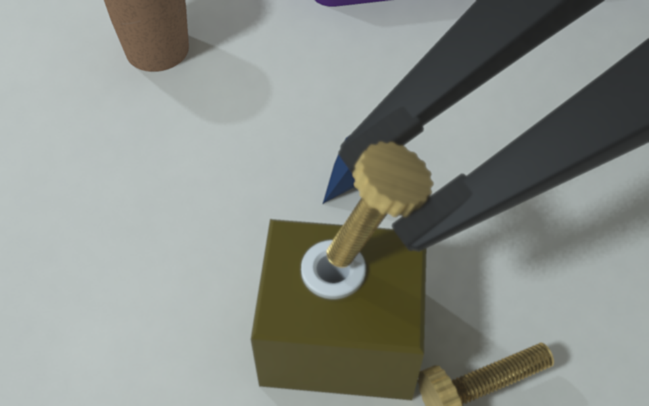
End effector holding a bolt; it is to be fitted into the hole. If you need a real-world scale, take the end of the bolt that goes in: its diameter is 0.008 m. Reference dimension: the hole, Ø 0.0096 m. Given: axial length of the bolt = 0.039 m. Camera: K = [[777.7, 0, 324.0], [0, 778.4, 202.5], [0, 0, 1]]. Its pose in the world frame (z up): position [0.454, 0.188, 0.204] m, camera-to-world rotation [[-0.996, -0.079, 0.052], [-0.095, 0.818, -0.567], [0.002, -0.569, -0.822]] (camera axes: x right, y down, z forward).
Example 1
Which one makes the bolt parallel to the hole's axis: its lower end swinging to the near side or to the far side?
Far side
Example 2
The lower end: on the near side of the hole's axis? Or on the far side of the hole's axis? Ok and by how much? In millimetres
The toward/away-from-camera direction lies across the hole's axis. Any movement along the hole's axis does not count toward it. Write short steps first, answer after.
Lower end at (339, 256), hole at (333, 266)
Gap along the axis ≈ 3.7 mm
Pushed straight in, it lands at (338, 262)
Its miss has a component of 3.9 px to the far side
Scale that way ≈ 3.09 px/mm
Offset = 3.9 / 3.09 = 1.3 mm
So: Far side, 1.3 mm
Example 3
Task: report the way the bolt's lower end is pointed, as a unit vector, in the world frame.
[0.35, 0.09, -0.93]
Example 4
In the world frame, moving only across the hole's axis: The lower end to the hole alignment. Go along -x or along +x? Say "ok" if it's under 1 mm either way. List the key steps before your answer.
Move right ≈ -1.5 mm, along [-1.00, -0.06, 0.00]
Move to the far side ≈ -1.3 mm, along [0.06, -1.00, 0.00]
x: -1.5 × -1.0 + -1.3 × 0.06 = 1.4 mm
So: +x
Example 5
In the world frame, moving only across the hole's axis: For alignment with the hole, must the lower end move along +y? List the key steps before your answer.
Move right ≈ -1.5 mm, along [-1.00, -0.06, 0.00]
Move to the far side ≈ -1.3 mm, along [0.06, -1.00, 0.00]
y: -1.5 × -0.06 + -1.3 × -1.0 = 1.4 mm
So: Yes
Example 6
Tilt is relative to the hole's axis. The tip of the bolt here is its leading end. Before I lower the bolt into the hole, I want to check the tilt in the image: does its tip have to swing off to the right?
Yes
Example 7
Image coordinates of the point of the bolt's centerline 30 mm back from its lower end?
(383, 193)
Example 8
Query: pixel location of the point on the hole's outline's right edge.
(350, 267)
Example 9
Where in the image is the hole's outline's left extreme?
(316, 266)
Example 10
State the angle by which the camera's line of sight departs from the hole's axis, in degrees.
30°
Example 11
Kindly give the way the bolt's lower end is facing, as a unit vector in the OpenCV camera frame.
[-0.35, 0.57, 0.74]
